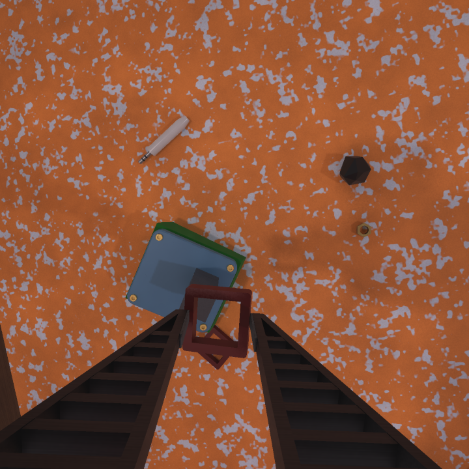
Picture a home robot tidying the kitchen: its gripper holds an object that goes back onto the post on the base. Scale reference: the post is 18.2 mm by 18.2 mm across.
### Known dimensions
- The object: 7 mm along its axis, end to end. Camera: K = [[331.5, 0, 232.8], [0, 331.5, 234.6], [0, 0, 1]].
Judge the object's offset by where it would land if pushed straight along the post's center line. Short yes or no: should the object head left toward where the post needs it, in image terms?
Yes
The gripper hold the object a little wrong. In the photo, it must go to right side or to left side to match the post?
Left side
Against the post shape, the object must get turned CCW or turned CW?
CW
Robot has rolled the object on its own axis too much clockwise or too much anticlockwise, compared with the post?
anticlockwise
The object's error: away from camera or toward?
Toward the camera.
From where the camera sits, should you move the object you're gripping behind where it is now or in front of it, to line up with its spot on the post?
Behind
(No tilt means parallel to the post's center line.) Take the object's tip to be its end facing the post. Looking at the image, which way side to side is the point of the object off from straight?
Right
